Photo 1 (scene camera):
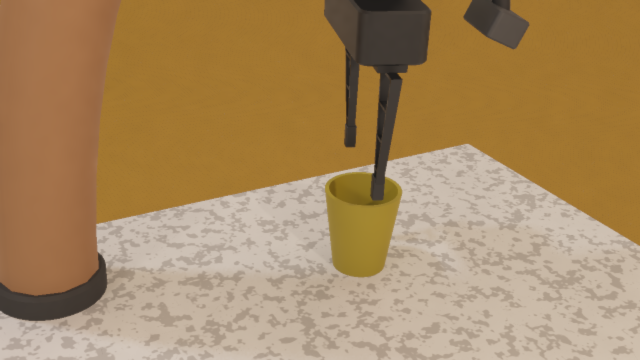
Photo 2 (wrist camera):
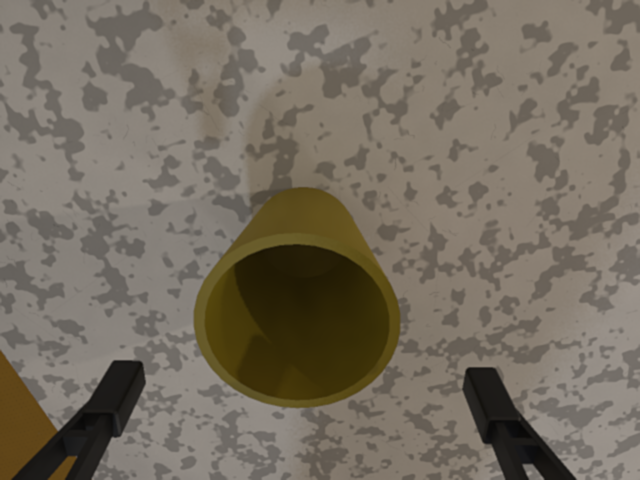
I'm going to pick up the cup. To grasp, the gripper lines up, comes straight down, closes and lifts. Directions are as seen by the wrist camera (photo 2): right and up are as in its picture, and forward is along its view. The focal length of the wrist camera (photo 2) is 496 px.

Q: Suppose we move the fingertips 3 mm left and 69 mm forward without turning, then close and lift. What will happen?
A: It slips out as the fingers close.

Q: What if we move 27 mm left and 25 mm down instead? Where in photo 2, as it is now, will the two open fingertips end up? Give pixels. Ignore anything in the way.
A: (50, 462) and (369, 468)
